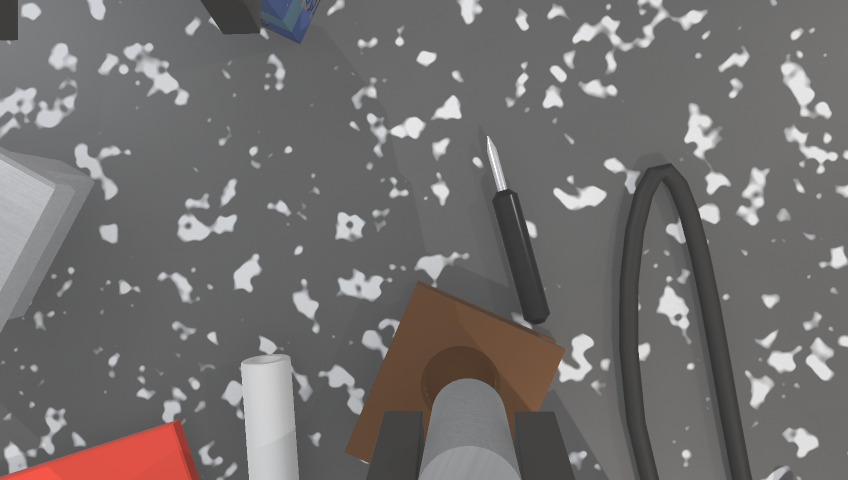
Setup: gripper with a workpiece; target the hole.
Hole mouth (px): (460, 385)
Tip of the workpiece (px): (468, 415)
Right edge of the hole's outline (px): (495, 380)
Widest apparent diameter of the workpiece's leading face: 74 px
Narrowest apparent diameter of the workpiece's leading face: 72 px
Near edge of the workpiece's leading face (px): (462, 378)
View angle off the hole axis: 16 degrees
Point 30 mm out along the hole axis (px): (465, 420)
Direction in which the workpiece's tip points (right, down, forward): [0.07, 0.00, 1.00]
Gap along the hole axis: 12.1 mm
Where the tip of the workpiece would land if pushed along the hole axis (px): (466, 401)
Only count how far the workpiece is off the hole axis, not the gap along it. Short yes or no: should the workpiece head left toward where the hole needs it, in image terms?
Yes
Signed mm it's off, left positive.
-0.8 mm
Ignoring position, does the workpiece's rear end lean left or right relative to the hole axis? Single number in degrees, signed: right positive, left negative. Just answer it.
-3
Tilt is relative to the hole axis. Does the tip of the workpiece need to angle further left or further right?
Further left
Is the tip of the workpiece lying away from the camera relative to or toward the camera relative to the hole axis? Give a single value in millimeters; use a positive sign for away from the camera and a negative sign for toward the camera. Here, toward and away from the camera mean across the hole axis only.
4.9
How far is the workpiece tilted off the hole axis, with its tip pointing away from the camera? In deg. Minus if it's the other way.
2
